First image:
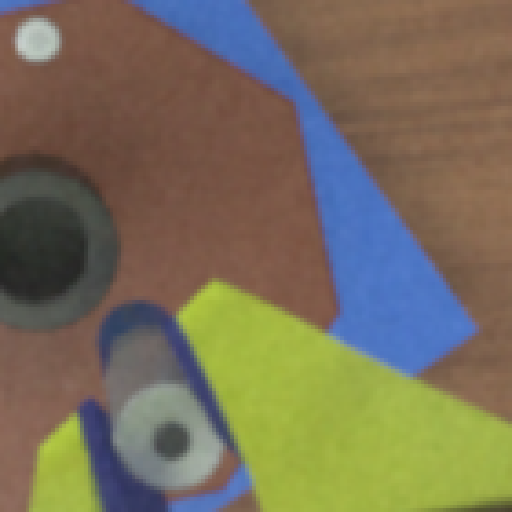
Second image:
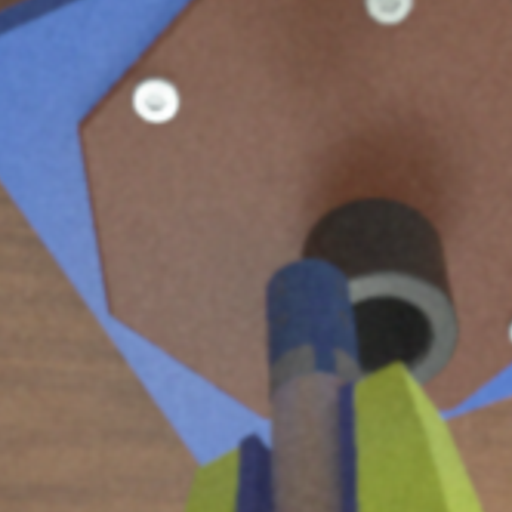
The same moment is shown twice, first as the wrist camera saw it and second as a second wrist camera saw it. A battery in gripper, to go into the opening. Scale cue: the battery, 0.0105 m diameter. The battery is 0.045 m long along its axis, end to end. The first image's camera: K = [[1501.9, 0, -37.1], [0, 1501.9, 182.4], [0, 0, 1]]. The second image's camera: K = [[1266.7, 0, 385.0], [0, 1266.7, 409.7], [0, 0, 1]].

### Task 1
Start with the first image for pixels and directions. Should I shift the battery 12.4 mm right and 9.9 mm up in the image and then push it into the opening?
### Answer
Not yet. That move goes the wrong way. Swing the battery's rear end 2° down in the image, pivoting on its tip. Move the battery 12.4 mm left and 9.9 mm up in the image. Then push it straight in.
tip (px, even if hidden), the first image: (139, 340)
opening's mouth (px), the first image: (38, 252)
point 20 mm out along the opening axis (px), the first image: (43, 285)
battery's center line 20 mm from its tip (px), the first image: (151, 379)
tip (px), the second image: (307, 292)
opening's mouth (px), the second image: (381, 338)
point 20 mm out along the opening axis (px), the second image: (392, 436)
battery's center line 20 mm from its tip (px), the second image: (315, 399)
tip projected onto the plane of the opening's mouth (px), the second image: (306, 262)
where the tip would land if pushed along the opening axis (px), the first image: (134, 328)
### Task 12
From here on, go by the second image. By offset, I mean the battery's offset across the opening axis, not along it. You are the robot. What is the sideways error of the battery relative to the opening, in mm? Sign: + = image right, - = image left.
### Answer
-9.0 mm
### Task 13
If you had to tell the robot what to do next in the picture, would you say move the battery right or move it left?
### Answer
I'd say move it right.
